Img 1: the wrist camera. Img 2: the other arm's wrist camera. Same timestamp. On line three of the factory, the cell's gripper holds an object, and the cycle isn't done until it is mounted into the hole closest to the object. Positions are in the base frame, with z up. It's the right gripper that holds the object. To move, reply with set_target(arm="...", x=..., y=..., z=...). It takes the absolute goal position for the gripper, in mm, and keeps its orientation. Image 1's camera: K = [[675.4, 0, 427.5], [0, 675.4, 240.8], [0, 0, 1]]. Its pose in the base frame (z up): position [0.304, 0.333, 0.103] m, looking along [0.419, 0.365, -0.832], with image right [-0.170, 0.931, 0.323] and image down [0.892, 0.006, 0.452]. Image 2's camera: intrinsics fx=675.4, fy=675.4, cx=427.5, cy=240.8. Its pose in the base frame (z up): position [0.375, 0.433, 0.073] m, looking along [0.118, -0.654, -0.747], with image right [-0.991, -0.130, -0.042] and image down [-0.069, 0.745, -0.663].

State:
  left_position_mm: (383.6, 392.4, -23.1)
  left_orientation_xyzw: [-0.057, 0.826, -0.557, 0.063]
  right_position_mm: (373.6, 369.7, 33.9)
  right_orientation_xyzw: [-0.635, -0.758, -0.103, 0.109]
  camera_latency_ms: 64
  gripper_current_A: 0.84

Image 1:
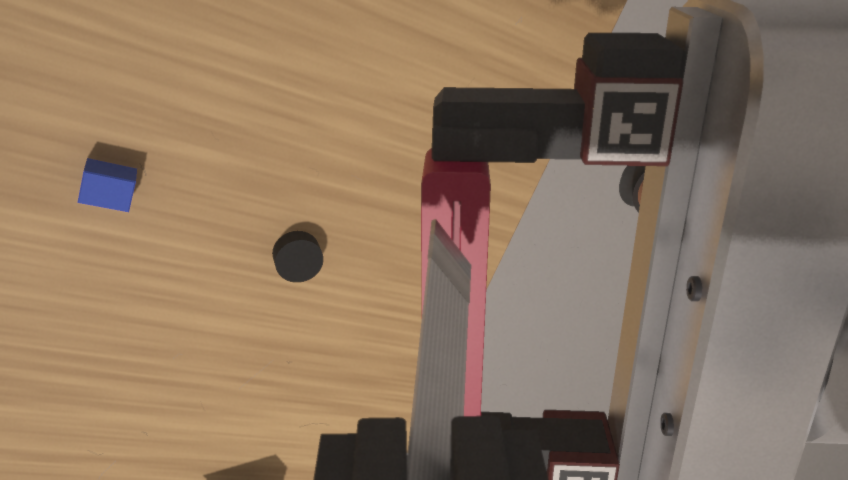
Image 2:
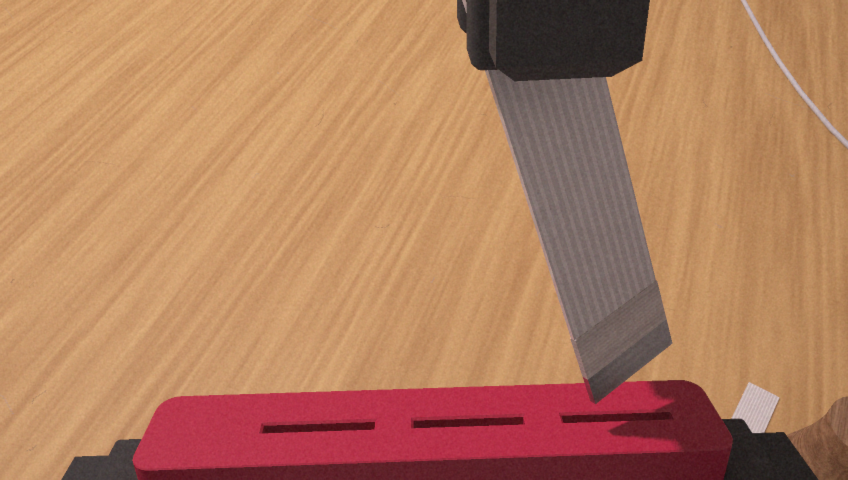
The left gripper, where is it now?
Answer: (383.6, 392.4, -23.1)
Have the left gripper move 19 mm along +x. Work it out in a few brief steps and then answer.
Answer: Now at (383.6, 392.4, -23.1)
Move by (19.0, 0.0, 0.0)
x: 383.6 + 19.0 = 402.6
y: 392.4 + 0.0 = 392.4
z: -23.1 + 0.0 = -23.1
=> set_target(arm="left", x=402.6, y=392.4, z=-23.1)
